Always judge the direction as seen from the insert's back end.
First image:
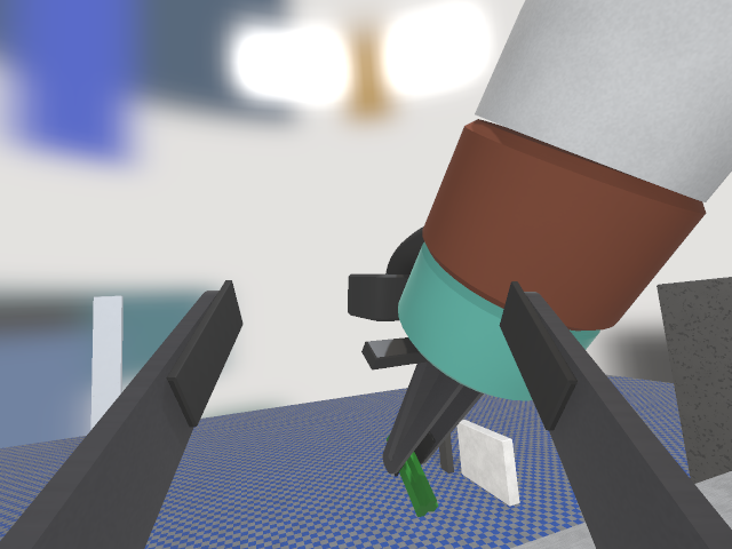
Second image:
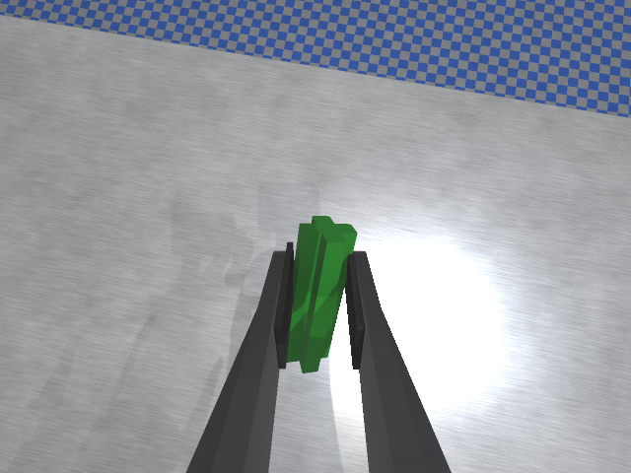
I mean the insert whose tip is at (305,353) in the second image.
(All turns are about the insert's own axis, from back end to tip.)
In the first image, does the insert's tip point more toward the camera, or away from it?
Toward
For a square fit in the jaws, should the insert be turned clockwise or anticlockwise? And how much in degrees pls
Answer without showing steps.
Clockwise, 16°
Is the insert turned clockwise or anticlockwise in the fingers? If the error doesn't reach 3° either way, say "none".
Anticlockwise
